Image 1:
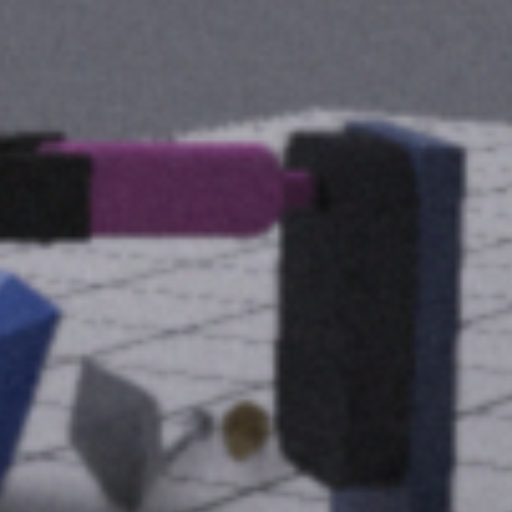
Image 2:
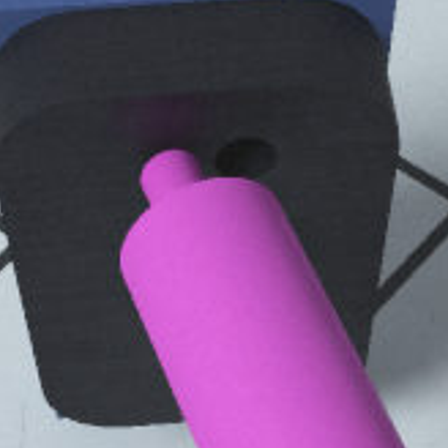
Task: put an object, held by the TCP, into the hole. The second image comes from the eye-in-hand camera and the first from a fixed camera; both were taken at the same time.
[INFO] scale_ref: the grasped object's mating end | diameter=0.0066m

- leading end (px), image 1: (305, 190)
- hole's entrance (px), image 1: (324, 197)
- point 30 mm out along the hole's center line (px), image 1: (170, 198)
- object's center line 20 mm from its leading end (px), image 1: (215, 189)
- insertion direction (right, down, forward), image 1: [0.99, -0.01, 0.16]
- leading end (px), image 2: (168, 171)
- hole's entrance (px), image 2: (245, 159)
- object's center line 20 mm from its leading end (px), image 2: (233, 308)
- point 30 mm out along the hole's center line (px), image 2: (276, 392)
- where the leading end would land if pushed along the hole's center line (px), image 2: (167, 164)
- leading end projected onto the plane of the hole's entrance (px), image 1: (310, 190)
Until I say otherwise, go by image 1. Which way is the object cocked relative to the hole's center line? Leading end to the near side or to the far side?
far side
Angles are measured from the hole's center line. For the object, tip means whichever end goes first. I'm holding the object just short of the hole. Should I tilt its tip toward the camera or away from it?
Toward the camera.
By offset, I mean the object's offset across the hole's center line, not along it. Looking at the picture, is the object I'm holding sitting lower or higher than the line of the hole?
higher
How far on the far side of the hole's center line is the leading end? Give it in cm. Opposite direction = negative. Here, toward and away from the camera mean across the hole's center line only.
0.8
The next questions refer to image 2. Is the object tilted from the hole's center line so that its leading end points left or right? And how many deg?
left, 15.2 deg
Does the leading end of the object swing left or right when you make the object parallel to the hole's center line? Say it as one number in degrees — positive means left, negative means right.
-15.2
